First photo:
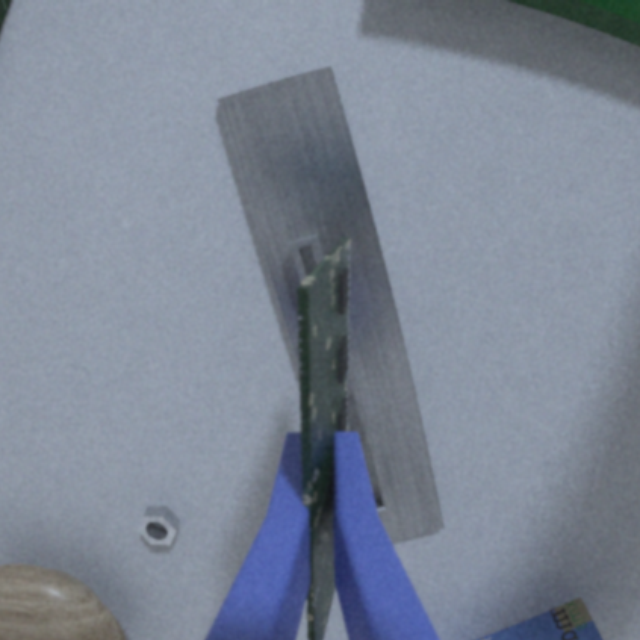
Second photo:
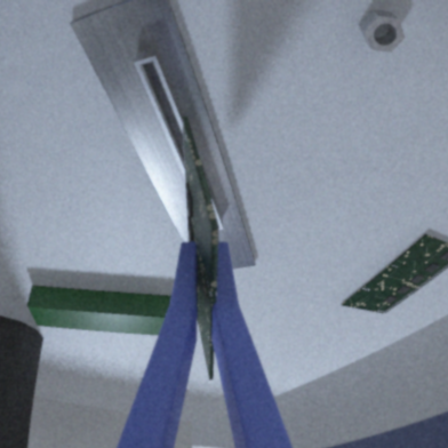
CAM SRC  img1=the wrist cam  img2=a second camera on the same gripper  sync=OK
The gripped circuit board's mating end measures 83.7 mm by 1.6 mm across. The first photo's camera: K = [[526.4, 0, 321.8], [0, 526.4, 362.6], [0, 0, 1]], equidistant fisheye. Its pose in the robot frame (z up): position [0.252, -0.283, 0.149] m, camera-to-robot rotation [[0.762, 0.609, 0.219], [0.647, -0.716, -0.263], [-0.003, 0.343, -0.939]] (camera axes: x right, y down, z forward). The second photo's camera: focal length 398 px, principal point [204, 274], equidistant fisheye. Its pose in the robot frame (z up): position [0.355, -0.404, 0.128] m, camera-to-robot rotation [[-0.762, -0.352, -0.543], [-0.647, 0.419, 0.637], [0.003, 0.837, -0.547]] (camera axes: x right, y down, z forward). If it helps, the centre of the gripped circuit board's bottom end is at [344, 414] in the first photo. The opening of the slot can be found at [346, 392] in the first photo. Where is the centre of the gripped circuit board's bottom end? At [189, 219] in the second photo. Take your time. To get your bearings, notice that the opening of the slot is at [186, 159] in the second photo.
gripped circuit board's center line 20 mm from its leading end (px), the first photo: [330, 460]
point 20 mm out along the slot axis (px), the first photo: [349, 423]
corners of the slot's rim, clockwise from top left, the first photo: [299, 250], [311, 247], [383, 507], [373, 509]
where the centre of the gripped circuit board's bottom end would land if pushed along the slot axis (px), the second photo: [190, 169]
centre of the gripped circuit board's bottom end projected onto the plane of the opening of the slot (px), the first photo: [341, 374]
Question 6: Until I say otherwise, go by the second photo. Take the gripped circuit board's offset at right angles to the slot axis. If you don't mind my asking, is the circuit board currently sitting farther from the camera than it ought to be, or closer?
farther
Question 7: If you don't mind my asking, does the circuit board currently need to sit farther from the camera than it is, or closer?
closer
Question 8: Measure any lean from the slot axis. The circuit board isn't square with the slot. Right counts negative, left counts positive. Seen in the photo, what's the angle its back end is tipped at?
-10°
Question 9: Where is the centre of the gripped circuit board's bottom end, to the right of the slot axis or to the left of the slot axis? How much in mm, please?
1.8 mm right
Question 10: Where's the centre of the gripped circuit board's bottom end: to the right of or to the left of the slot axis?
right
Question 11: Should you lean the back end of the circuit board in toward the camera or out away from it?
away
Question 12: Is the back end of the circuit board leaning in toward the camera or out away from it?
toward
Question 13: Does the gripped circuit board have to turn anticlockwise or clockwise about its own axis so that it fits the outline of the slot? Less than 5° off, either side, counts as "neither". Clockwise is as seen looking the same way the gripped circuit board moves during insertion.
anticlockwise
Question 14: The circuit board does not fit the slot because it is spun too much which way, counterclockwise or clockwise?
clockwise
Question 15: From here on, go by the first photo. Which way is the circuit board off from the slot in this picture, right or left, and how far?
Left, 0.9 mm
